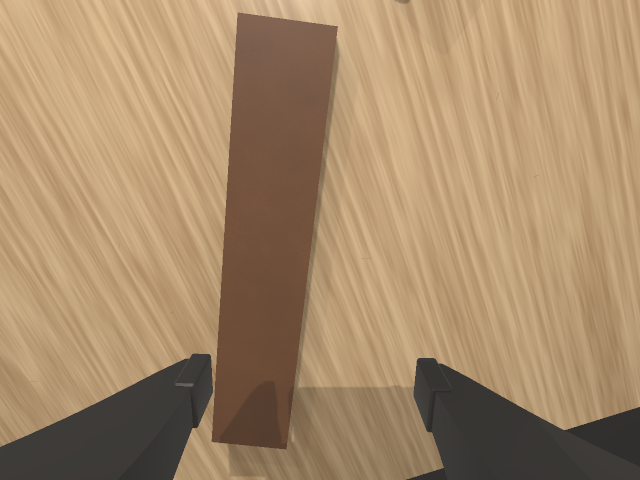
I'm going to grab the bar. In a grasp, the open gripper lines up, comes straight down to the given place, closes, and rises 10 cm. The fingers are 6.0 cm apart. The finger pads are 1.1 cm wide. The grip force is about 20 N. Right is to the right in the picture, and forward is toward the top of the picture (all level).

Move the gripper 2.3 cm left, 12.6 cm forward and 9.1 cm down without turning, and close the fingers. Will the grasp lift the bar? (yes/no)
no

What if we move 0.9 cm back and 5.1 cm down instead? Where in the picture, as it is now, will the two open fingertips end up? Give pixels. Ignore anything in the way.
(246, 321) and (383, 324)

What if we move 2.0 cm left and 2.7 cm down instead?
(179, 329) and (342, 332)

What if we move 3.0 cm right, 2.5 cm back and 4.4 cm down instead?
(315, 362) and (454, 365)

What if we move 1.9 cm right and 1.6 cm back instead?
(277, 418) and (472, 421)

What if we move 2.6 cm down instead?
(232, 330) and (396, 333)

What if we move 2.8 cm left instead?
(118, 373) and (321, 377)
